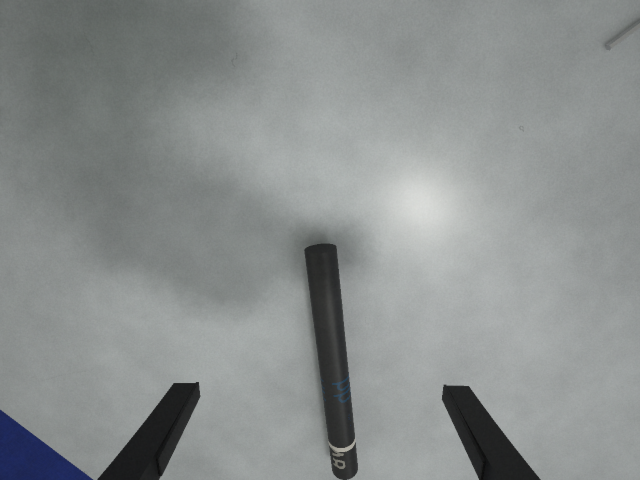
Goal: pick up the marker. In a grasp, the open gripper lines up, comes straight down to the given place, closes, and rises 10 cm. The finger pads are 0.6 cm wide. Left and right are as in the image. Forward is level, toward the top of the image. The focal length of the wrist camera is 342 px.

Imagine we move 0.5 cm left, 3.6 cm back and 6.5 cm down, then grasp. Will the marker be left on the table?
Yes.

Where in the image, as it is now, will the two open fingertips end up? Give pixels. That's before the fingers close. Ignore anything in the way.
[239, 361] and [384, 362]

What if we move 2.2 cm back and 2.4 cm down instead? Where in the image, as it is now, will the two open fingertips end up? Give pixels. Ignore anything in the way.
[226, 393] and [416, 395]

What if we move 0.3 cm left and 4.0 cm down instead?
[224, 324] and [403, 326]

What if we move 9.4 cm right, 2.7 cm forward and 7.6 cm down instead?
[433, 241] and [585, 242]

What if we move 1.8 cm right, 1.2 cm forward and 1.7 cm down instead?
[264, 326] and [480, 328]

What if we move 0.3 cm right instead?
[207, 389] and [450, 391]

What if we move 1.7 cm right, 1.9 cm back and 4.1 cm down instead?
[274, 362] and [446, 363]

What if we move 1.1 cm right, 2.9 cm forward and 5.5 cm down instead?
[261, 248] and [431, 249]

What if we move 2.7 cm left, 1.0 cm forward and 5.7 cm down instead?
[183, 286] and [345, 288]
